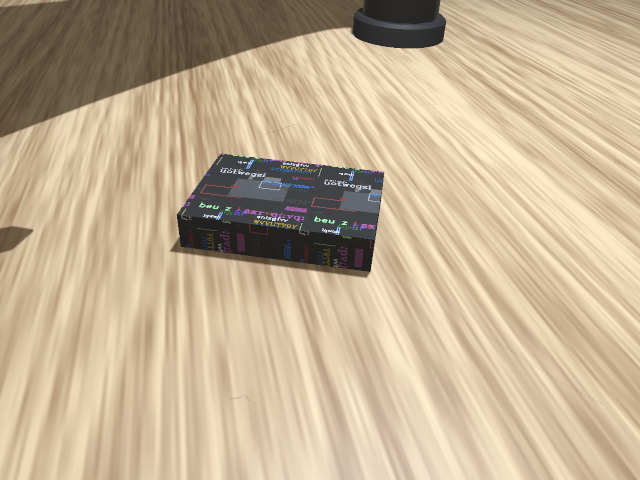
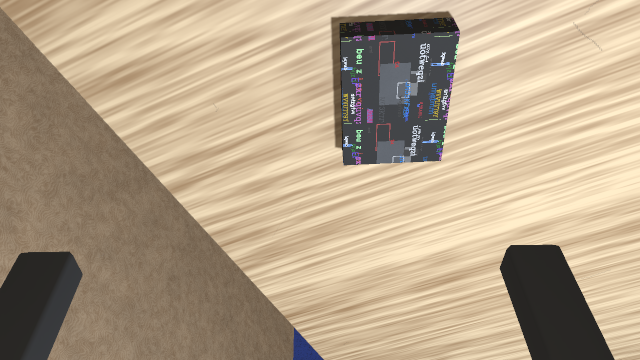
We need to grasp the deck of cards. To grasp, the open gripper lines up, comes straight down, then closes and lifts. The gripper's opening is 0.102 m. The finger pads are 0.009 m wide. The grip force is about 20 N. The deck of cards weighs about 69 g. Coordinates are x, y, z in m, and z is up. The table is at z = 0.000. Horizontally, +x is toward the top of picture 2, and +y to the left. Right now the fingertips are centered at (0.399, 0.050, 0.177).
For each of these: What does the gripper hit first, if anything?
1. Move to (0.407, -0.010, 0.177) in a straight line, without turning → Nothing
